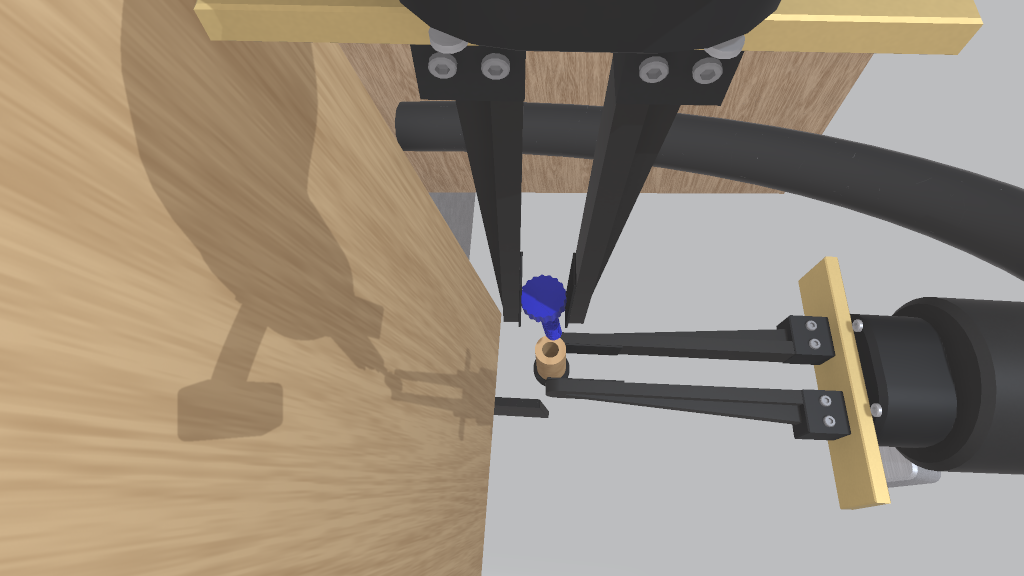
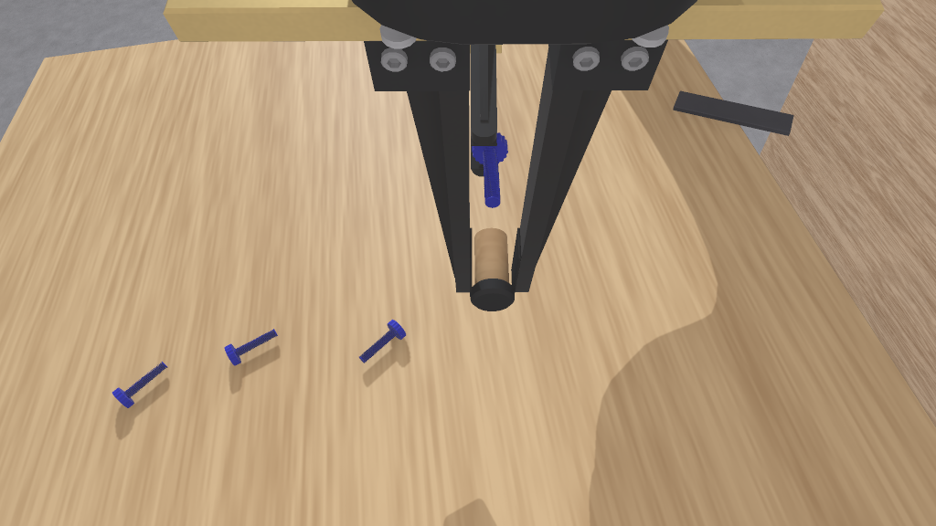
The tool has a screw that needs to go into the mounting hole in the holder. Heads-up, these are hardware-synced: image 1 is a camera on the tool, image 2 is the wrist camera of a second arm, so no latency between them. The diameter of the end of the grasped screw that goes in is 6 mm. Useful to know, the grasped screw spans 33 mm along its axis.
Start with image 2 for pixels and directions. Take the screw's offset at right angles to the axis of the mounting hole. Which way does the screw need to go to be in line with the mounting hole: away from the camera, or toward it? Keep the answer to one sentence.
It needs to go away from the camera.
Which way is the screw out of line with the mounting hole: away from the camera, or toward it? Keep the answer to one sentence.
It is out of line toward the camera.
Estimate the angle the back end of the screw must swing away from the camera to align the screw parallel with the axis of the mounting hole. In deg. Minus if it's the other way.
-5
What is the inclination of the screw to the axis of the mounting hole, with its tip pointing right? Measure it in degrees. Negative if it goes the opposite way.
1
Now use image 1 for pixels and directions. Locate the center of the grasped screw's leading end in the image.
x=553, y=332
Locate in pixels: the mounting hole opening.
x=550, y=349
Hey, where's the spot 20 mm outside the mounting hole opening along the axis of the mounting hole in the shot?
x=549, y=330
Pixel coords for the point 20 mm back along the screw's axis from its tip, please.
x=547, y=311
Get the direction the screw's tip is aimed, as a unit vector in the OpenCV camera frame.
[0.16, 0.41, 0.90]
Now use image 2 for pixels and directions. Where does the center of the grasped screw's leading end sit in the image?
x=492, y=202
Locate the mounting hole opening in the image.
x=490, y=237
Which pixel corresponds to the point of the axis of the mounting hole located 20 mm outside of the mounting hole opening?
x=489, y=194
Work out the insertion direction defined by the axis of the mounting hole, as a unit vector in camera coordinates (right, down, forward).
[0.00, 0.84, -0.55]
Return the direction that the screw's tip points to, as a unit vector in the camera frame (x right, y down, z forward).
[0.01, 0.78, -0.62]
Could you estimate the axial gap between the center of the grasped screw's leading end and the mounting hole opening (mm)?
15
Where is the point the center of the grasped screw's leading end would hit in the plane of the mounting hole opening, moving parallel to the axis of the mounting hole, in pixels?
x=493, y=235
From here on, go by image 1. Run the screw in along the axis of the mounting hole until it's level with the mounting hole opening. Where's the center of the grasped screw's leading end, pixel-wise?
x=554, y=347
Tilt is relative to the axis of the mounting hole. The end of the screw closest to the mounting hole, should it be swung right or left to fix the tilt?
It should be swung left.
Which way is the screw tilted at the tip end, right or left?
Right
